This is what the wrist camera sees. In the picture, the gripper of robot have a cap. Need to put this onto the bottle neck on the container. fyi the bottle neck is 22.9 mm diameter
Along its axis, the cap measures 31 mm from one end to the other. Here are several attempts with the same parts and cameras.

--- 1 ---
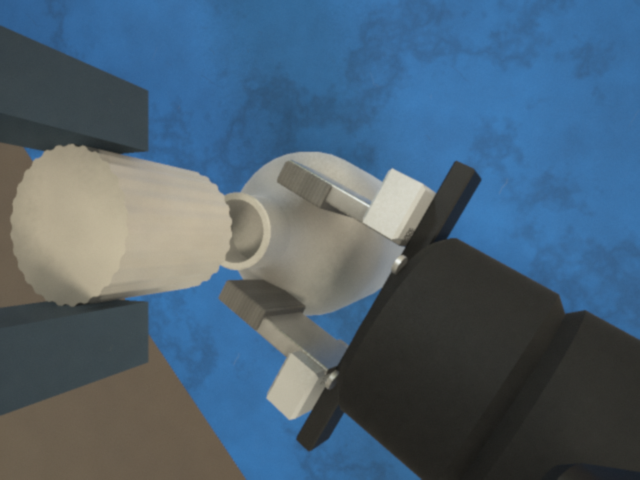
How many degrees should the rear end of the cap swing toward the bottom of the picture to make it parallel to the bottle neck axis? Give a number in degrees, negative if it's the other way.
0
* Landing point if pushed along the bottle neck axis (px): (235, 231)
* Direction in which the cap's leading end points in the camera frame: [0.36, 0.00, 0.93]
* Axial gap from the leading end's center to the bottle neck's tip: 2.4 cm

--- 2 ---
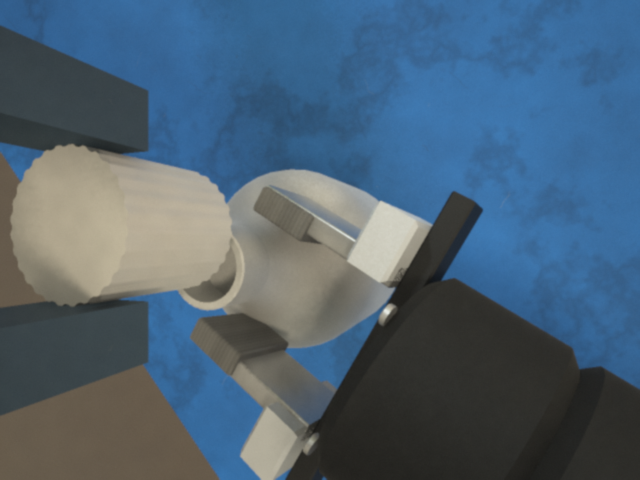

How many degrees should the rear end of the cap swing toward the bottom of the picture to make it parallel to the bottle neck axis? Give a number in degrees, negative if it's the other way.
0
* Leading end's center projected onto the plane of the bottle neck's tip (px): (203, 230)
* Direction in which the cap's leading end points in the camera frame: [0.36, 0.00, 0.93]
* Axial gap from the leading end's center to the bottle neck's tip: 0.9 cm

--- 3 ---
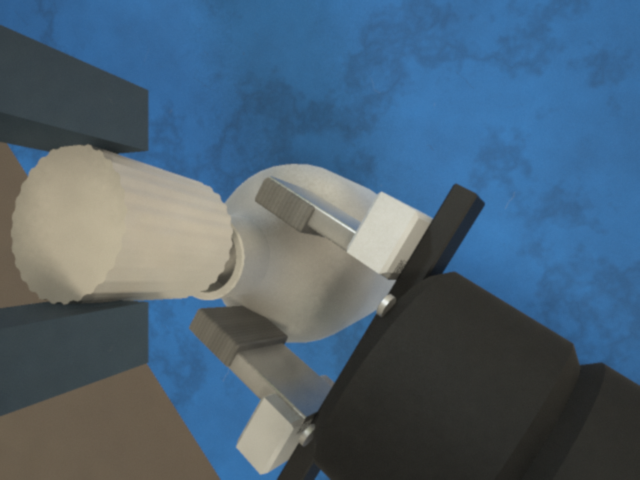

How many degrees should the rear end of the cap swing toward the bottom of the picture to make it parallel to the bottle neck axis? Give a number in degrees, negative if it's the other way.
4
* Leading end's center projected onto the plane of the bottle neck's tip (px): (205, 239)
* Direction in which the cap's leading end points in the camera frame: [0.37, 0.09, 0.92]
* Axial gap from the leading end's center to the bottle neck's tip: 0.9 cm

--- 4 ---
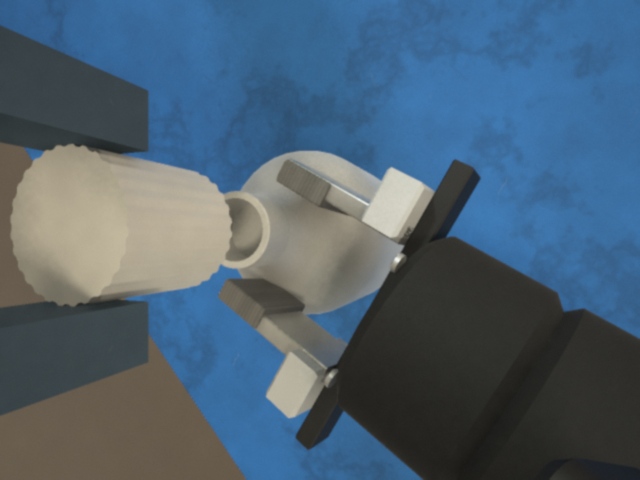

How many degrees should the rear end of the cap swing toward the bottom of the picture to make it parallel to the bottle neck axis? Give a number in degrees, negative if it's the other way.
0
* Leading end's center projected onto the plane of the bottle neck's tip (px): (235, 231)
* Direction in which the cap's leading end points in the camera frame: [0.36, 0.00, 0.93]
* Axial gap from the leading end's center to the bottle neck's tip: 2.4 cm

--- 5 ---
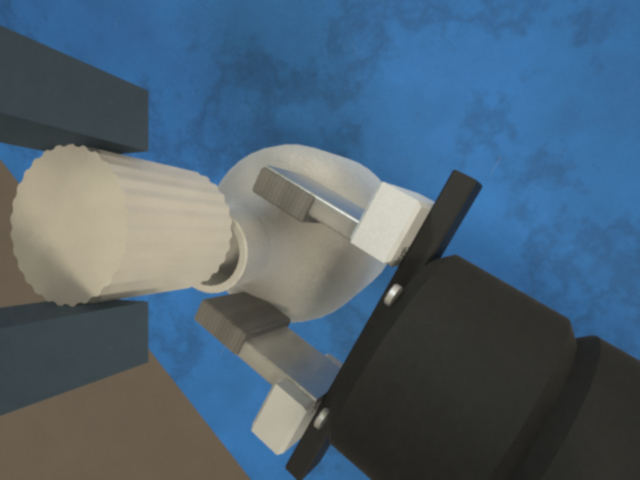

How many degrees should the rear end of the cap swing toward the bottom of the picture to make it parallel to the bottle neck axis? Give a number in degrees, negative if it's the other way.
5
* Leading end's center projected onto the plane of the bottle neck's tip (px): (202, 227)
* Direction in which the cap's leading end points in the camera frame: [0.36, 0.00, 0.93]
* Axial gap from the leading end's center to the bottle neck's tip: 0.9 cm

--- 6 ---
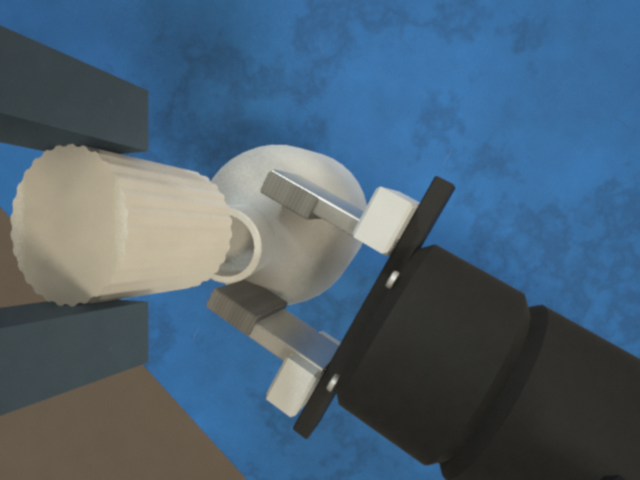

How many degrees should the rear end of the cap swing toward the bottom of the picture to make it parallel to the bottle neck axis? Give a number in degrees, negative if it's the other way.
10
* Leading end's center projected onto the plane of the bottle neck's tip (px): (222, 220)
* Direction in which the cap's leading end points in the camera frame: [0.36, 0.00, 0.93]
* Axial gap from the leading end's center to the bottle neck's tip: 2.3 cm

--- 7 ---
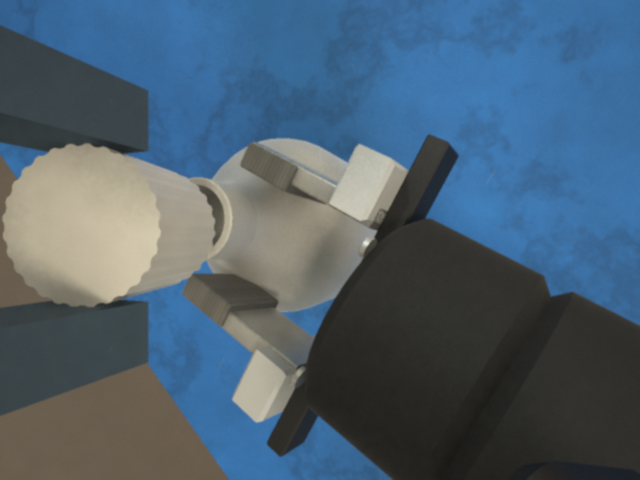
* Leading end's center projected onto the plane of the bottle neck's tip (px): (190, 229)
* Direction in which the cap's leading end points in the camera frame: [0.06, -0.01, 1.00]
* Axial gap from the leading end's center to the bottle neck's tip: 1.3 cm

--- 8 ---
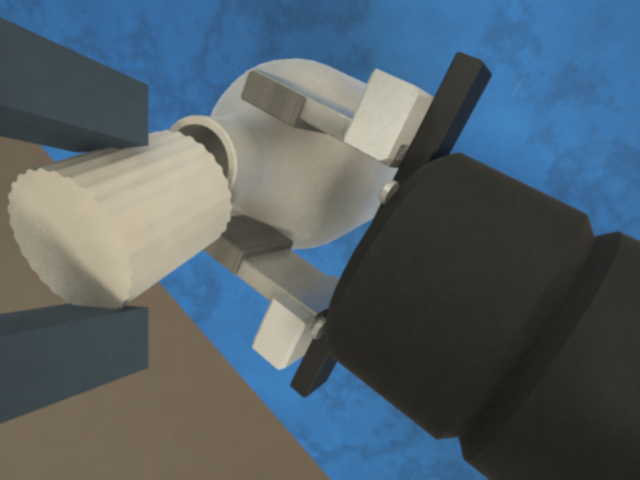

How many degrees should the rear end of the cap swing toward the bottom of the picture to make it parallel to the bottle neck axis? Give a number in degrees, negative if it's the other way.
-13
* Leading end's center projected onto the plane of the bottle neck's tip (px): (197, 188)
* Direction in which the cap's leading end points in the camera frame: [0.38, -0.41, 0.83]
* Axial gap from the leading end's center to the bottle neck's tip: 0.6 cm
